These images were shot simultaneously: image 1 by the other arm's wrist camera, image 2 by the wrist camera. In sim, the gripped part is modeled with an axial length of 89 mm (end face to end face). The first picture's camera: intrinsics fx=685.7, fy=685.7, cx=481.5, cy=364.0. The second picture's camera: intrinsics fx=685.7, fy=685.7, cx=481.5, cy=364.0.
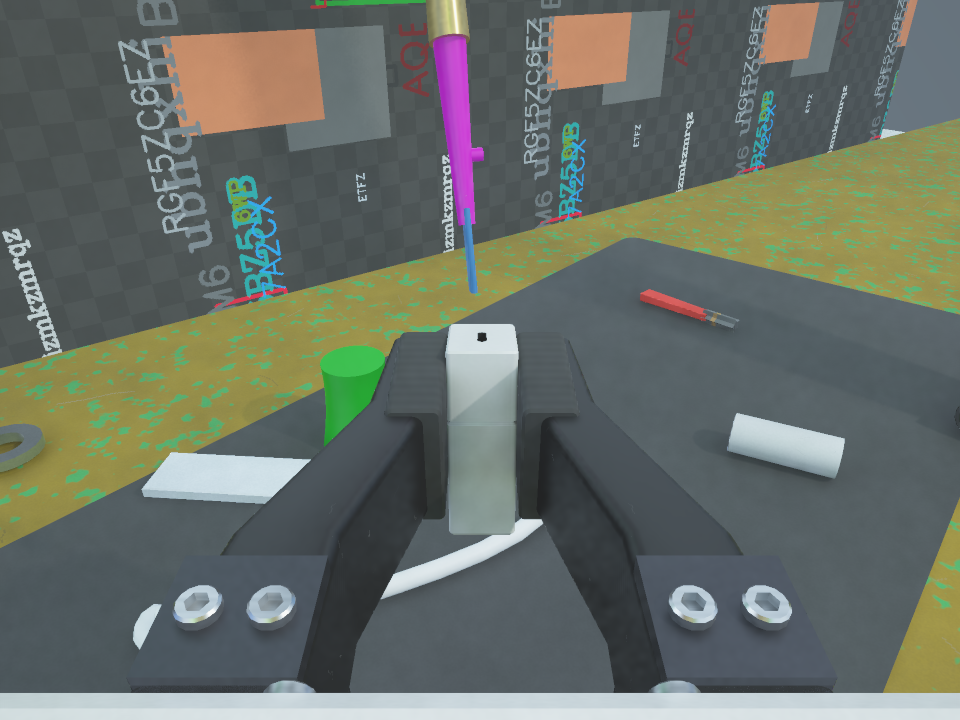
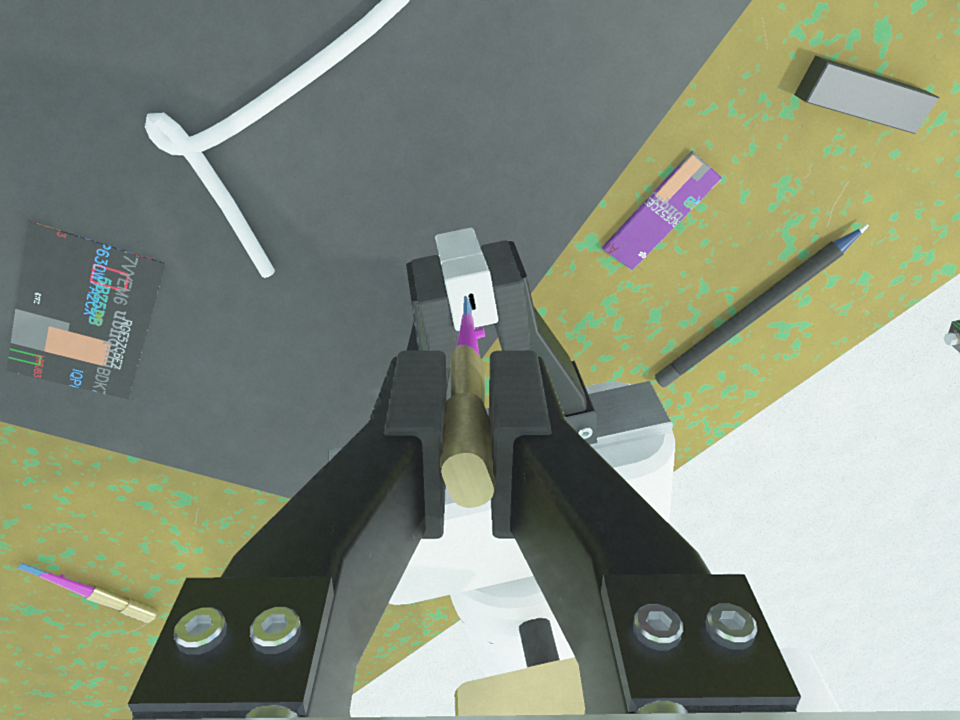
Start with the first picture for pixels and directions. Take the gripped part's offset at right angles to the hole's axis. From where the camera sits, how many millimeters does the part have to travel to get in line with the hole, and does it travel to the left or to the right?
2 mm, to the right
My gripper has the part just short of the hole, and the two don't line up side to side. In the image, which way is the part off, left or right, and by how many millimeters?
Left, 2 mm
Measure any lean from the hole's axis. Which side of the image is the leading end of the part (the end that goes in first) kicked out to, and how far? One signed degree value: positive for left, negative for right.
-5°
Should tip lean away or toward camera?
away
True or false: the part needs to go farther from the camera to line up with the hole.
False
